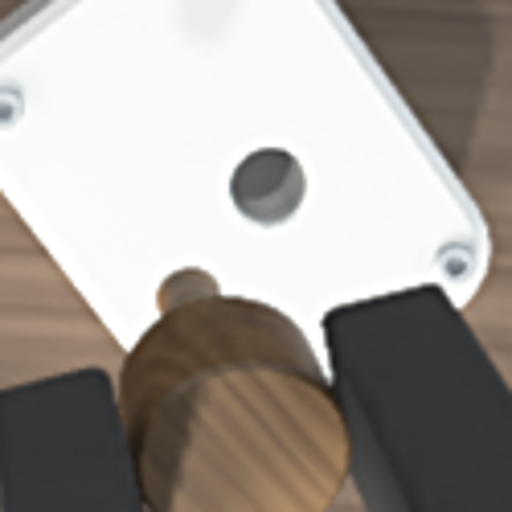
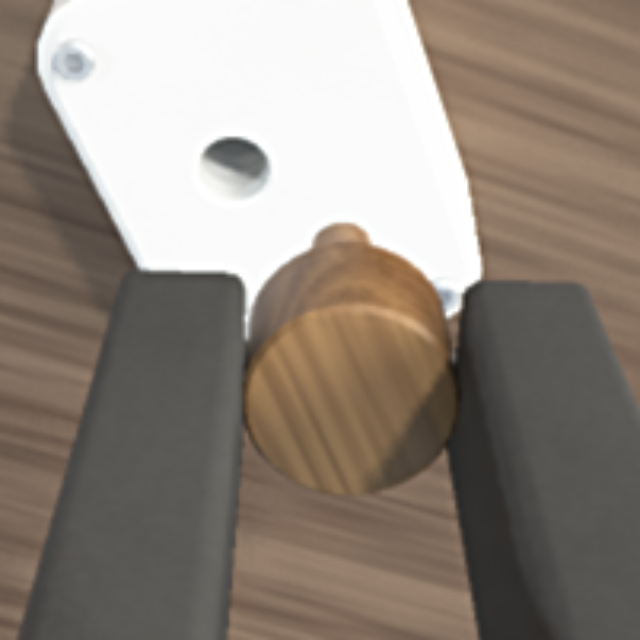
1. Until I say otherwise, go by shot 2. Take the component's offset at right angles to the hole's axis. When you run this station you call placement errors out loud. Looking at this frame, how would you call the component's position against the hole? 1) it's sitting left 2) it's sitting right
2

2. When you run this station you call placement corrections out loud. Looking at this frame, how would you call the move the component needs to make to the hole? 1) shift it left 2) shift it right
1

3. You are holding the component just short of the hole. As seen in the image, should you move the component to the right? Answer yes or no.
No

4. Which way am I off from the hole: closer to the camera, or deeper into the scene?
Closer to the camera.

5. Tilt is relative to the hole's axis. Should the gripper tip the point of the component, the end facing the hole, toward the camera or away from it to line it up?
Toward the camera

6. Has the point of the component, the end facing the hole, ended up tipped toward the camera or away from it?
Away from it

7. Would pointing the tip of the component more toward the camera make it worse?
No
